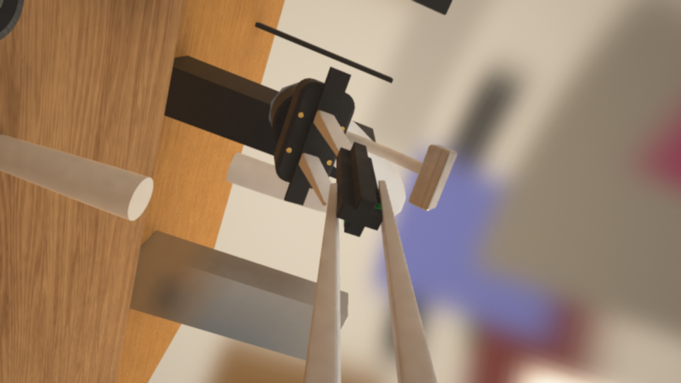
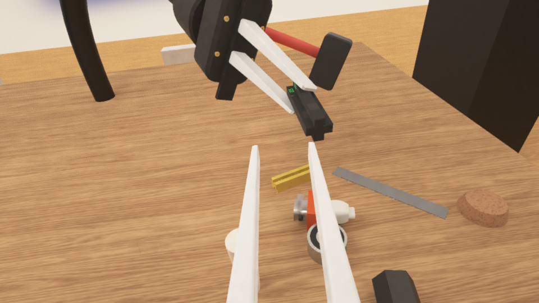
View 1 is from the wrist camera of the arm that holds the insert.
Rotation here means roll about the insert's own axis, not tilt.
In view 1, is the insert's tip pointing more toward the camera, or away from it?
Away
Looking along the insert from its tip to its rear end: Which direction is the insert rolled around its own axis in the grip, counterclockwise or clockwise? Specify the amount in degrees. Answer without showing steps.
Counterclockwise, 25 degrees
